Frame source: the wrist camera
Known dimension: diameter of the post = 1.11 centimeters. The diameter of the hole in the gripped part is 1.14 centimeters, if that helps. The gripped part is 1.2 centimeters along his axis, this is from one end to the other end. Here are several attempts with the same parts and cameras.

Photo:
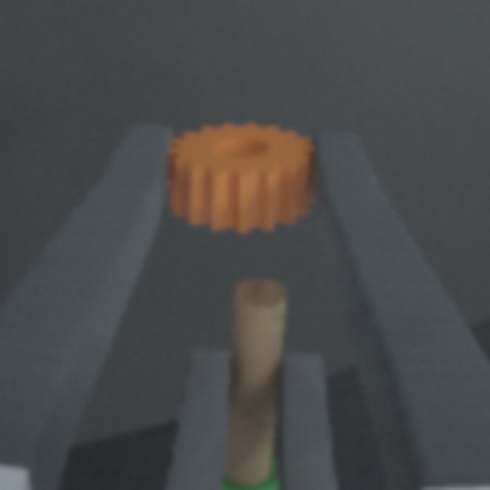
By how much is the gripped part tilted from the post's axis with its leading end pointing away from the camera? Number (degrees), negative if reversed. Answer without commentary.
-3

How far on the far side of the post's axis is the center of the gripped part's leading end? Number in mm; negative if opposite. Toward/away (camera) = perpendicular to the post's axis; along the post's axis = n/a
2.3

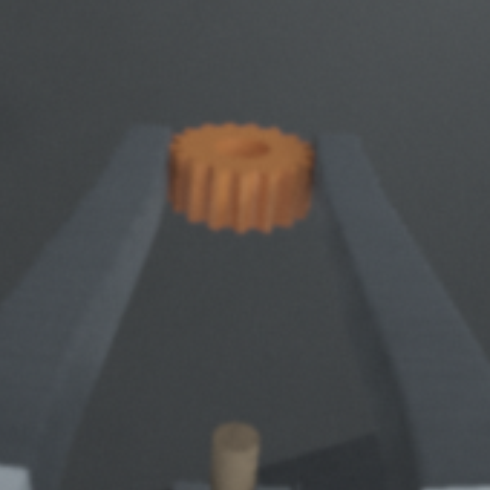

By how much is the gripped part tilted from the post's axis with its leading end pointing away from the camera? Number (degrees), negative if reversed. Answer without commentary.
-2

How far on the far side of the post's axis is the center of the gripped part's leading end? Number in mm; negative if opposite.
-0.4

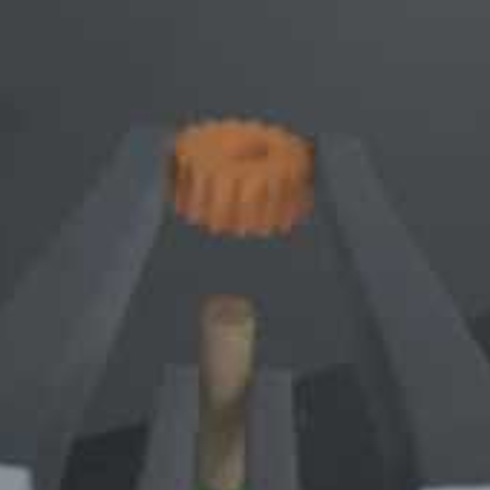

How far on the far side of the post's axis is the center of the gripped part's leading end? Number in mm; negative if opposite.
2.4

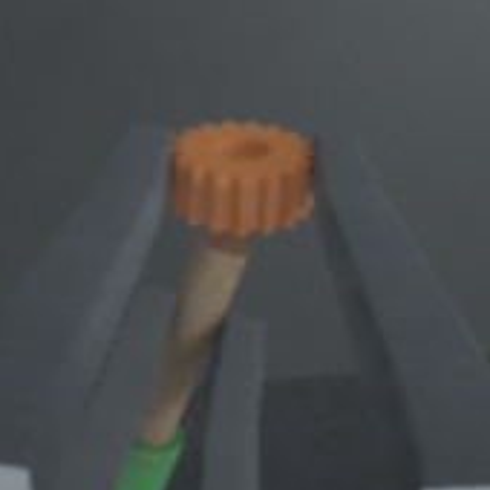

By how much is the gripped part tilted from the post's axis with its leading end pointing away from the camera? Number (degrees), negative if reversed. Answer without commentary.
6

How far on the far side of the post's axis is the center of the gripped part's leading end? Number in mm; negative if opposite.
2.1

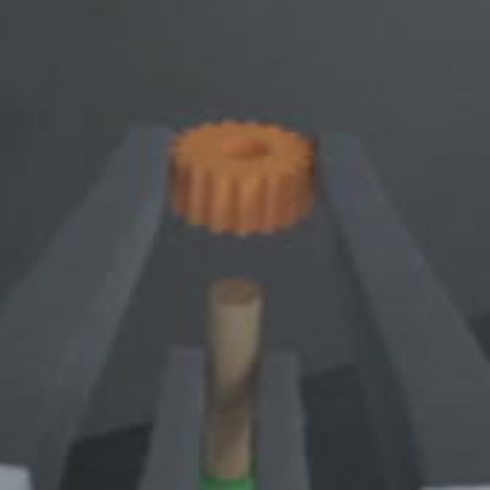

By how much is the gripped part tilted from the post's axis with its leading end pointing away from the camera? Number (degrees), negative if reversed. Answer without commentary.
0

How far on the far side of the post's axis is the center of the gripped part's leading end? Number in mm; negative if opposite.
0.0

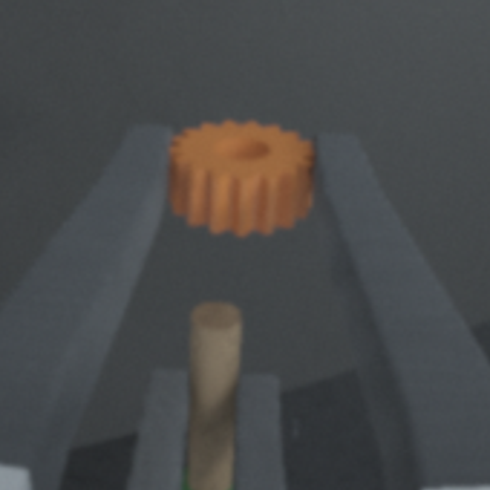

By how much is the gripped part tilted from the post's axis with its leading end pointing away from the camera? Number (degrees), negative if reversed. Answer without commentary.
0

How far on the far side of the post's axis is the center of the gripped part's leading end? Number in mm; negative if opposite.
0.0

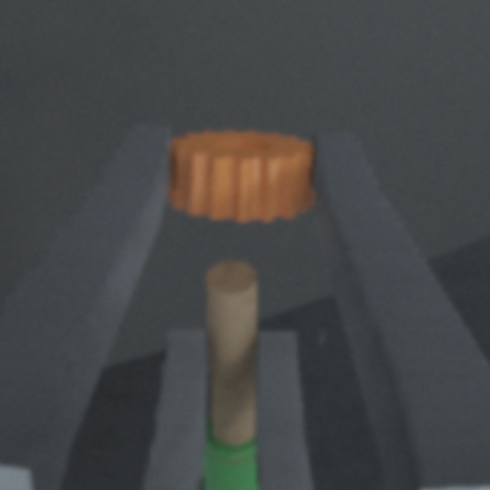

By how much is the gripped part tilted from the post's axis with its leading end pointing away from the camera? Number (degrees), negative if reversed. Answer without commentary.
-21

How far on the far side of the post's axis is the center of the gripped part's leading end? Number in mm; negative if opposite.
-1.3

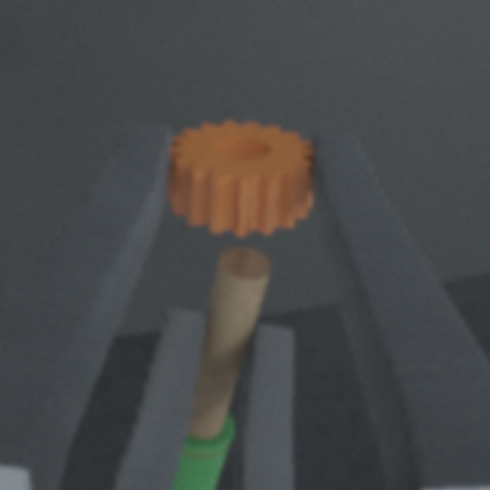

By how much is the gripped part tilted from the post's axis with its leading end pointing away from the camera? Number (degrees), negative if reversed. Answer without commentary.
-6

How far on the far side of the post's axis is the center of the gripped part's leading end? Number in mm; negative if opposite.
0.6
